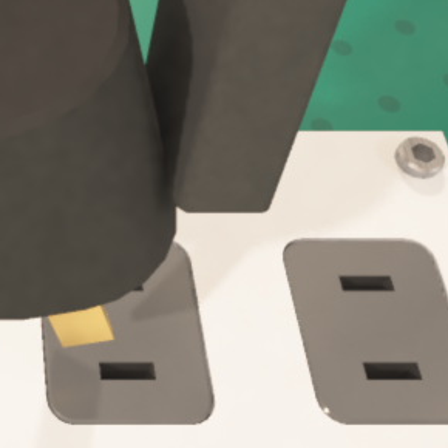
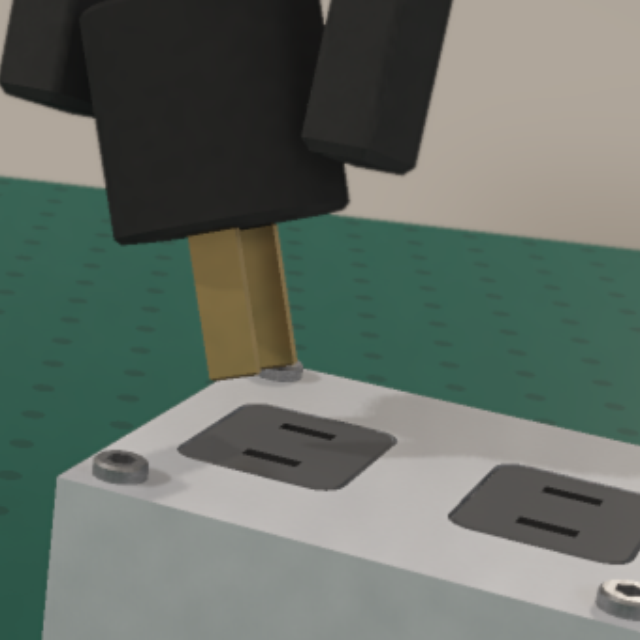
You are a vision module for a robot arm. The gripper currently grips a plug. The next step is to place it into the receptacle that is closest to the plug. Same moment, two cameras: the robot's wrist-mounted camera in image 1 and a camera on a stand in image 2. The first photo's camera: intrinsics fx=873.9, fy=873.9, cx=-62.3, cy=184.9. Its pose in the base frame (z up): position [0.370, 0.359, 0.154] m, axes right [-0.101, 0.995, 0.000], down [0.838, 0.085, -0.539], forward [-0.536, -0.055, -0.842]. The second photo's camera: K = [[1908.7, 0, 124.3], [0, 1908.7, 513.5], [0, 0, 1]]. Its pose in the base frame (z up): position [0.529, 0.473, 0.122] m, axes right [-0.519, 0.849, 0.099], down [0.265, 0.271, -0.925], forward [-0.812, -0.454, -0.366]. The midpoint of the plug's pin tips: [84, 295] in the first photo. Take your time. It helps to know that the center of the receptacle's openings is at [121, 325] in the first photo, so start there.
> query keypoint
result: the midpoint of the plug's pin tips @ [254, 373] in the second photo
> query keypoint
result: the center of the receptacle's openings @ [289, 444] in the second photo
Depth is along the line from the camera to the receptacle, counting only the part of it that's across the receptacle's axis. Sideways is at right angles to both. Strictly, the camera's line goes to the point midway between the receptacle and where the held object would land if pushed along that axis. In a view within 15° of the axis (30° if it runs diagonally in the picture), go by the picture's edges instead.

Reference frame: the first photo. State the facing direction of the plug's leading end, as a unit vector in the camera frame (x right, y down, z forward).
[0.34, 0.61, 0.72]

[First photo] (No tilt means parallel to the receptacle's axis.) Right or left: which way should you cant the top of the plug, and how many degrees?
Right, 21.2 degrees

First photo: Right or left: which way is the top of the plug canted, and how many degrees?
Left, 21.2 degrees

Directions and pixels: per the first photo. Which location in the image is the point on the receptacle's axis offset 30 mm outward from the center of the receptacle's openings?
[171, 212]

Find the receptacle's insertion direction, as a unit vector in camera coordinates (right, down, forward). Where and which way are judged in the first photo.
[0.00, 0.54, 0.84]

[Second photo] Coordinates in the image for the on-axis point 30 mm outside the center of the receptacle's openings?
[322, 211]

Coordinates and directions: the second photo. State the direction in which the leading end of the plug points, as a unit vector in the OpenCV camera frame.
[0.16, 0.98, 0.11]

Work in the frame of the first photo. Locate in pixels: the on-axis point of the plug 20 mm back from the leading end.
[44, 203]

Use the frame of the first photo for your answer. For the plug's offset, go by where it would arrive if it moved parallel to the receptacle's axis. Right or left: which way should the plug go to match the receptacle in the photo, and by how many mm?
Right, 5.9 mm

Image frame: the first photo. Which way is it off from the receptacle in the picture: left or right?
Left

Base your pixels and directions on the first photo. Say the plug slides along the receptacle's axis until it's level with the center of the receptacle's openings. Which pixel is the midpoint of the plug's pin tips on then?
[75, 321]

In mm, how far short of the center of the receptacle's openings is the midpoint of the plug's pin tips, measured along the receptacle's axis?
7.9 mm

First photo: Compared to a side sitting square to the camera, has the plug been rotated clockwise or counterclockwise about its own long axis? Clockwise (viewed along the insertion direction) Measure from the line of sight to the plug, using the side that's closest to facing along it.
clockwise

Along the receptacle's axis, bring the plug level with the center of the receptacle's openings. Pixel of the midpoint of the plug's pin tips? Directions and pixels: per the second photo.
[247, 432]

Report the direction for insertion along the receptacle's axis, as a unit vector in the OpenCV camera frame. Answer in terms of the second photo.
[-0.10, 0.93, 0.37]

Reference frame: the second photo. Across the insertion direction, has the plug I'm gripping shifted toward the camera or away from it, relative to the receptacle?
It has shifted away from the camera.

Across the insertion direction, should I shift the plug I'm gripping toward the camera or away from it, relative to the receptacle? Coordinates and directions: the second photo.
I should shift it toward the camera.
